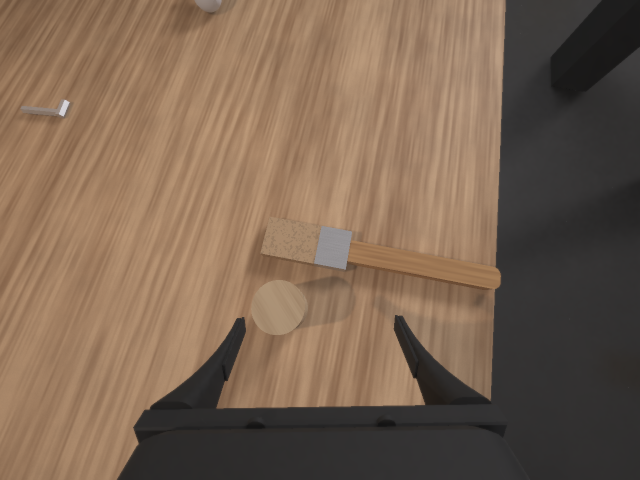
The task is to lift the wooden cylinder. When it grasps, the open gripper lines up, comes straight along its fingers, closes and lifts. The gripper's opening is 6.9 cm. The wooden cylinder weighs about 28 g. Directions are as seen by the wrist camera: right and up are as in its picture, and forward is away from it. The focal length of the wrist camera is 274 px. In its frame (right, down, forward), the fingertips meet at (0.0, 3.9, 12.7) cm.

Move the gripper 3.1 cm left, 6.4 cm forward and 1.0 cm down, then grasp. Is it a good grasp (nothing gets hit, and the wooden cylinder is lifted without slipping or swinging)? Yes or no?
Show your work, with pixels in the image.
Open fingertips: (225, 310) and (324, 308)
Their height above the table: 3.4 cm
Way in: clear.
The fingers overlap it by 2.1 cm from their tips.
Width at the pads: 3.4 cm
Once gripped, the pads press on it head-on.
Weight: about 28 g
Center of mass: (282, 307)
The pads can hold that.
Answer: Yes
